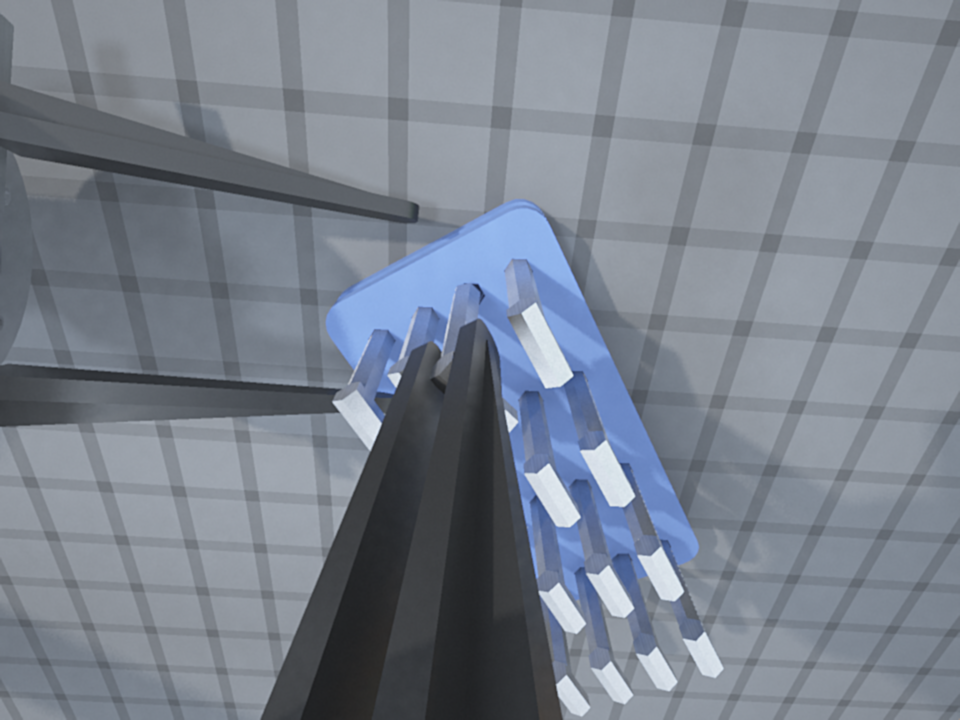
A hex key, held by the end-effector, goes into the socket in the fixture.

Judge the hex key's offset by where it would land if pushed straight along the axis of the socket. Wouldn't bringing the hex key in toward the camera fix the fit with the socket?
No
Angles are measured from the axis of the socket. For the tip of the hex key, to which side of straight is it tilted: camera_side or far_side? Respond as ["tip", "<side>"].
["tip", "camera_side"]
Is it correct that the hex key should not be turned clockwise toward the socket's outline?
No
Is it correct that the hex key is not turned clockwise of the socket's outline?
Yes
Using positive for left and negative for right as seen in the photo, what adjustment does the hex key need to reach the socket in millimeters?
-1 mm
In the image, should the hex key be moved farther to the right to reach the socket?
Yes
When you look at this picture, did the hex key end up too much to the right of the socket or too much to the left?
left
